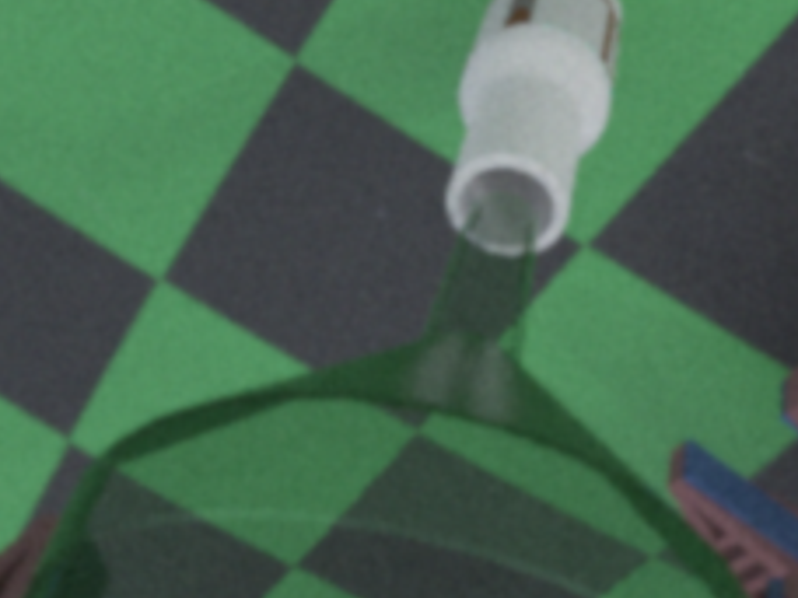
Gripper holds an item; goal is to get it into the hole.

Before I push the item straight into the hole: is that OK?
Yes. It's lined up and straight, so slide it straight in.
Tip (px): (503, 222)
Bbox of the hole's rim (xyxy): [458, 166, 554, 247]
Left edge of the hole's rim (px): (459, 195)
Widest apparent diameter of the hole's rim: 97 px
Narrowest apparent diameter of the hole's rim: 79 px
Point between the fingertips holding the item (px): (413, 585)
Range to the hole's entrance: 14.0 cm
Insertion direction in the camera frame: [0.03, -0.53, 0.85]
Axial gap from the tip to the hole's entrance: 2.9 mm
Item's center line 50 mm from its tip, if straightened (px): (419, 574)
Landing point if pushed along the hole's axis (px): (506, 207)
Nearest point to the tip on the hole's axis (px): (503, 222)
